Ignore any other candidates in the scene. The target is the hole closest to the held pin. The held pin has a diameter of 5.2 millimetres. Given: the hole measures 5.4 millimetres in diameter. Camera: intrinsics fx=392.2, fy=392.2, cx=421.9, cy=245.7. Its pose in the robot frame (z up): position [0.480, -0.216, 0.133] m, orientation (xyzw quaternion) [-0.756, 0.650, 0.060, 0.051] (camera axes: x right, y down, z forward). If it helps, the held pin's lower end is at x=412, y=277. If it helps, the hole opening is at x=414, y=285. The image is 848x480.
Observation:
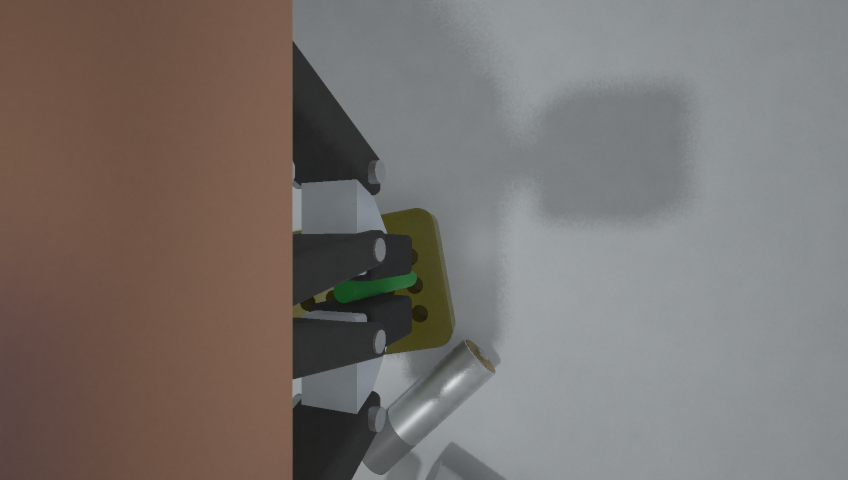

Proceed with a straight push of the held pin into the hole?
No. Swing the held pin's back end 12° right, pivoting on its leading end. Move the held pin 0.0025 m down in the image. Then guide it straight in.
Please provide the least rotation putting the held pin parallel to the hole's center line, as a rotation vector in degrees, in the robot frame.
[12, 2, 0]
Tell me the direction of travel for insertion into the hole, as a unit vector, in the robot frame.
[0.00, 0.00, -1.00]
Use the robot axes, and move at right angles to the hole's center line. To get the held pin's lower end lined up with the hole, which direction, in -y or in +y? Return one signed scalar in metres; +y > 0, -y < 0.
-0.0008
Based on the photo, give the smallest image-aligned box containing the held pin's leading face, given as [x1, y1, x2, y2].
[407, 272, 417, 282]
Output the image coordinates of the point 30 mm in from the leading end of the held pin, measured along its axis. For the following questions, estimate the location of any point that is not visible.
x=364, y=286
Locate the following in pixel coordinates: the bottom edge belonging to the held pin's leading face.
x=412, y=282
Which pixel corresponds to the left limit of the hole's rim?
x=406, y=285
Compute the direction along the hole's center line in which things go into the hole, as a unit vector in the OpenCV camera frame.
[0.16, 0.00, 0.99]
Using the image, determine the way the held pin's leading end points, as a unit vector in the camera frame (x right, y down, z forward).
[0.35, 0.00, 0.94]
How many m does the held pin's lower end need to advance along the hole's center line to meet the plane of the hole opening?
Can't tell exactly when looking along the axis: about 0.0000 to 0.0030 m. A look from the side would help.
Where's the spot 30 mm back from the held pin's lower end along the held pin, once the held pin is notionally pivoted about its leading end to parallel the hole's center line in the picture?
x=388, y=287
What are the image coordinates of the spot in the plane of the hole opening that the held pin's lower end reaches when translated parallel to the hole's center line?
x=413, y=277
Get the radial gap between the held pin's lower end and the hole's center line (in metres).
0.0026 m
